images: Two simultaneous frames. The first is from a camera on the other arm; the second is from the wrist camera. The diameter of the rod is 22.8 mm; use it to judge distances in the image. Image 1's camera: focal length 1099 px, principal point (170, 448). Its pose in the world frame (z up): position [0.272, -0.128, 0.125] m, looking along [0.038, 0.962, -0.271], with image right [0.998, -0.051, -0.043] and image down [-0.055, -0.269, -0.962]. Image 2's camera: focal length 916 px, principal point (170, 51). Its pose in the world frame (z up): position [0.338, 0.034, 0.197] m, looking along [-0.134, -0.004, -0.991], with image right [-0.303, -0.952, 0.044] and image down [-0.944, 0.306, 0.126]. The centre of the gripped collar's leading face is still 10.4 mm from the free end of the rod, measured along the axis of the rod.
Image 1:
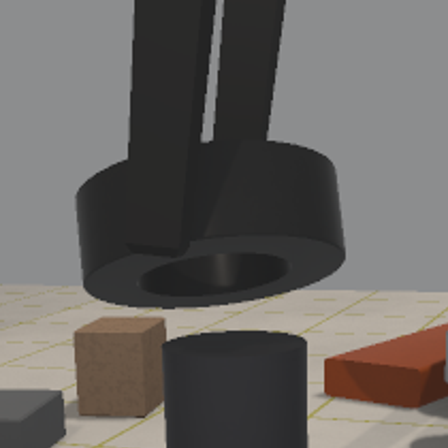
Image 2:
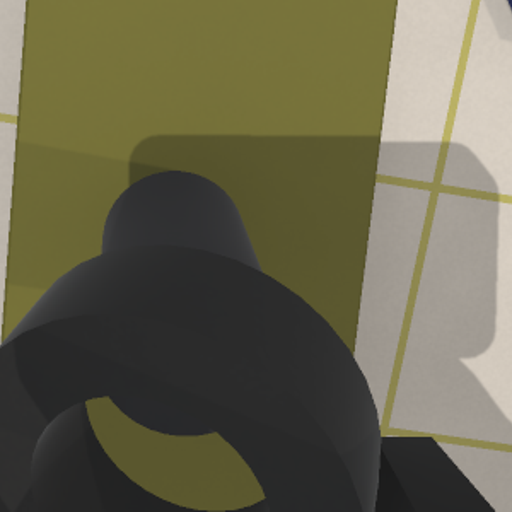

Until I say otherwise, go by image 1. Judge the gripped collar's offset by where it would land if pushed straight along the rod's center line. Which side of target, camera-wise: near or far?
Far.

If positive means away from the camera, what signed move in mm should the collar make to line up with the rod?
-1.4 mm

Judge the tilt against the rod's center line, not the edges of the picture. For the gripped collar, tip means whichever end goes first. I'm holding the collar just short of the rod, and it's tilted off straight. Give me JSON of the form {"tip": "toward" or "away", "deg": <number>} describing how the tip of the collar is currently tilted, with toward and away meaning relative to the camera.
{"tip": "toward", "deg": 22}

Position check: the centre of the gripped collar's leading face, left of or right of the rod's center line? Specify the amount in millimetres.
left, 2.8 mm
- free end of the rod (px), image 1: (233, 343)
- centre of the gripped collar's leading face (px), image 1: (214, 276)
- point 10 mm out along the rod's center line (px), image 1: (232, 279)
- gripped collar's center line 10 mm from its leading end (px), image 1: (207, 214)
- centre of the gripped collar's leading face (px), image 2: (188, 416)
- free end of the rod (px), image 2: (189, 346)
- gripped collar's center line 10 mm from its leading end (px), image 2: (159, 480)
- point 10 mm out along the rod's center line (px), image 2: (195, 387)
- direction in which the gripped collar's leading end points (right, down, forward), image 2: [0.30, -0.27, 0.91]
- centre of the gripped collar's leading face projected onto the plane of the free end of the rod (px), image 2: (182, 370)
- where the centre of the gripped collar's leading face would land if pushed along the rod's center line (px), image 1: (216, 342)

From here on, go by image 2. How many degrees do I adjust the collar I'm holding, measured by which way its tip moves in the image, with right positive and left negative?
-21°

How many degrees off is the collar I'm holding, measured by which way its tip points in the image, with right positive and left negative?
21°

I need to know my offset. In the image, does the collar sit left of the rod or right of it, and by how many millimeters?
Left of it, 1.1 mm
